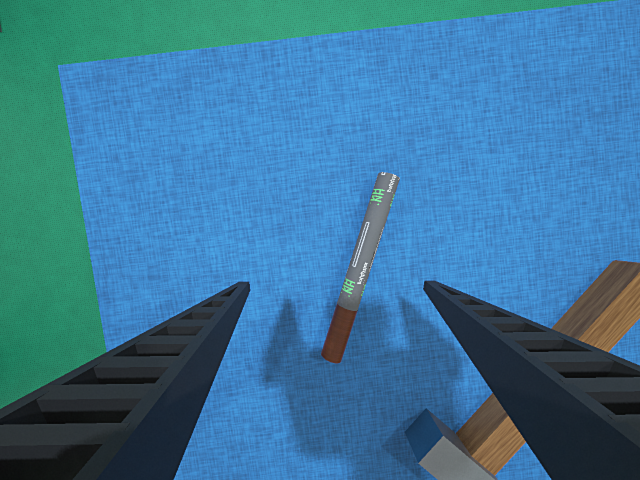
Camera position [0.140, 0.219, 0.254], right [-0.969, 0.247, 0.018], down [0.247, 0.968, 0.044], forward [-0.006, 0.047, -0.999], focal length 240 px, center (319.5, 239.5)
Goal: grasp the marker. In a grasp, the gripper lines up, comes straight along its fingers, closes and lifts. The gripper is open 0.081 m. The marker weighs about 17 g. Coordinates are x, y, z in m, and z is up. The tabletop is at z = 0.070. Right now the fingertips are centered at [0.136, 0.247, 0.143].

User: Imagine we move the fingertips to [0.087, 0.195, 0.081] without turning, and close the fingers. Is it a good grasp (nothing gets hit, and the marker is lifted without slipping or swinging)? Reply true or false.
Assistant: false
